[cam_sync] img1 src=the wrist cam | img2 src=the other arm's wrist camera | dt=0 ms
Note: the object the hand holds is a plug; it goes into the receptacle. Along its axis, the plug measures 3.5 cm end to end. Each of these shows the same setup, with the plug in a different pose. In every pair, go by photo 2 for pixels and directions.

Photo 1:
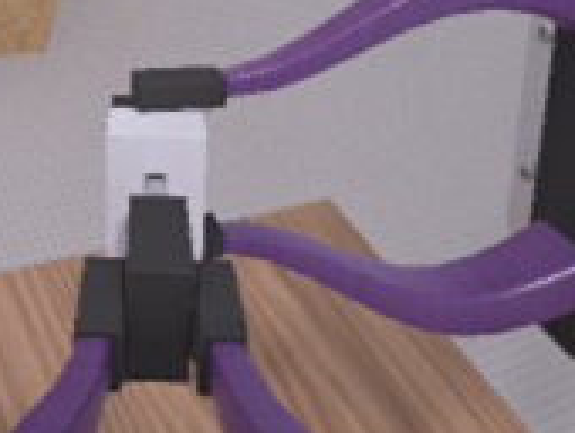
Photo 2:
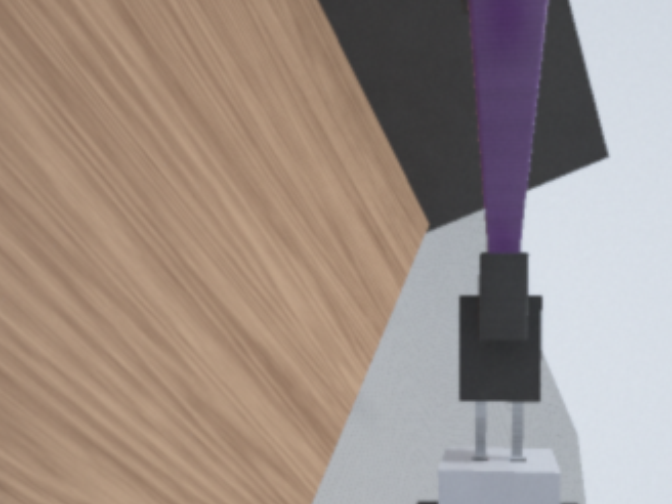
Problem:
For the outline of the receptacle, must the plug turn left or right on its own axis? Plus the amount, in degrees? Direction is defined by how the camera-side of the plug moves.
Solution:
0°

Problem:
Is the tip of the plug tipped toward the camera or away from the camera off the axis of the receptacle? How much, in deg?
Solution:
0°
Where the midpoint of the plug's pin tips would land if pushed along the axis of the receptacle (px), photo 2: (498, 458)
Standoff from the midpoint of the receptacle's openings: 1 mm

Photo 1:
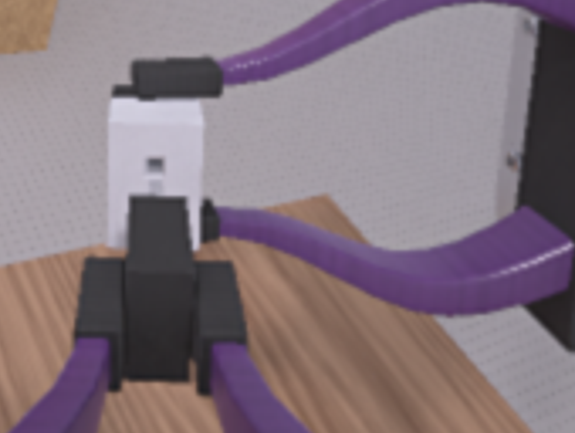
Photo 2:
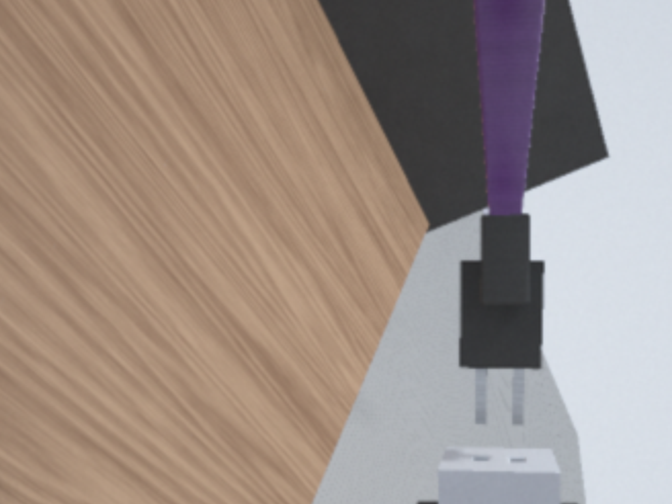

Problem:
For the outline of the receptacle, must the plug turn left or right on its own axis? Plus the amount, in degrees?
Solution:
0°

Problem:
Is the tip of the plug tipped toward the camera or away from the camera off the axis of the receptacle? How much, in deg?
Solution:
0°
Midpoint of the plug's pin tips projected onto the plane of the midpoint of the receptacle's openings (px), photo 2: (498, 458)
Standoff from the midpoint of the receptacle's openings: 8 mm

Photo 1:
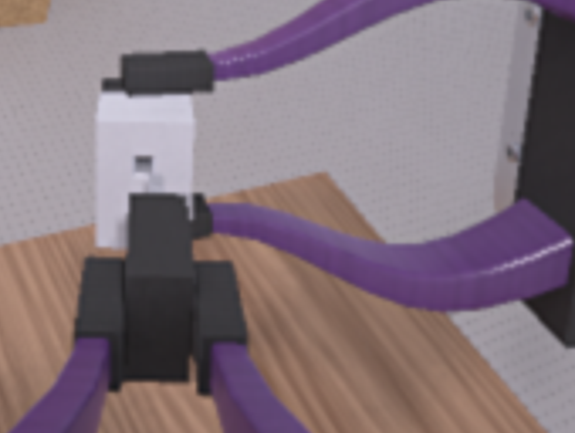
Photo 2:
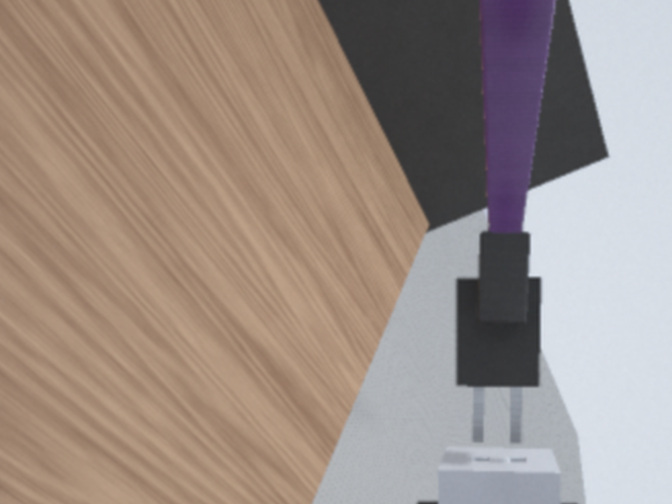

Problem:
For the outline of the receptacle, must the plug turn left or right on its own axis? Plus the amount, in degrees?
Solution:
0°

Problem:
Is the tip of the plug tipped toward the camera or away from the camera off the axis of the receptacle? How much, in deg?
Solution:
0°
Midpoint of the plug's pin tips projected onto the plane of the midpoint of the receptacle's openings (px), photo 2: (496, 461)
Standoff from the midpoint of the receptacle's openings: 4 mm

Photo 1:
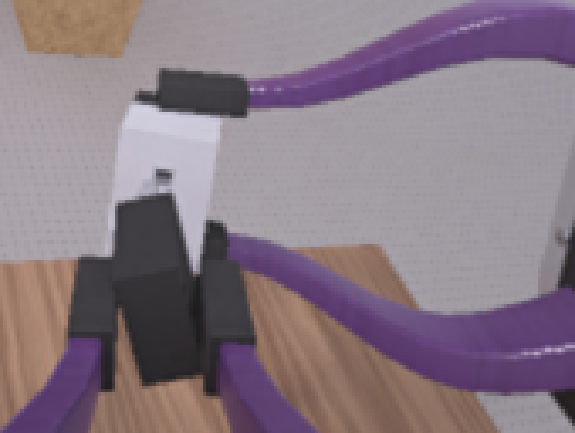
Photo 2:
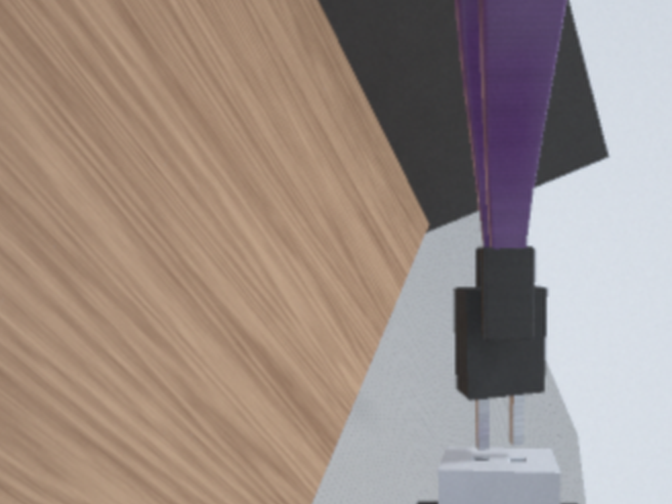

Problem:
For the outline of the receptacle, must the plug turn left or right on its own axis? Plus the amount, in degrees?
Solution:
Left, 21°

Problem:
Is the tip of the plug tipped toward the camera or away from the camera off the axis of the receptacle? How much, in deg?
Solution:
Away, 8°
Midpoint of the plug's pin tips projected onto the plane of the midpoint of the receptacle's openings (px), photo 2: (499, 458)
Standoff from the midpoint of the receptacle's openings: 3 mm
